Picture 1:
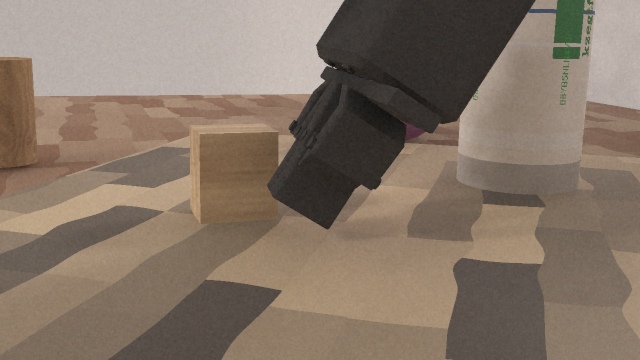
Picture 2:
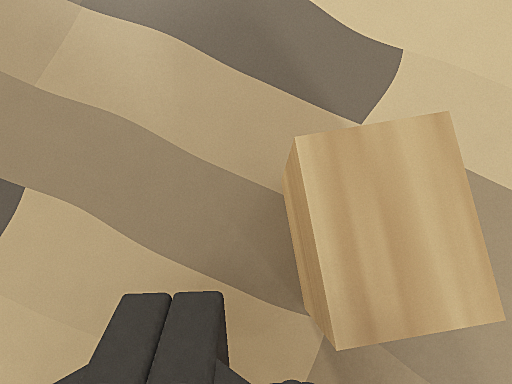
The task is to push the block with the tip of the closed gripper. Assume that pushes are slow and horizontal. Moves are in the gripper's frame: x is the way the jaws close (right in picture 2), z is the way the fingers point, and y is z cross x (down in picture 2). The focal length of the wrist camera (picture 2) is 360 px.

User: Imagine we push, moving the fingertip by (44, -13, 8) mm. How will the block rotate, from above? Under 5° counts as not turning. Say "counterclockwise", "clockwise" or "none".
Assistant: counterclockwise

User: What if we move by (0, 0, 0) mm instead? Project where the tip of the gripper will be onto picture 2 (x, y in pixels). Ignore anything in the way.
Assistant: (178, 339)
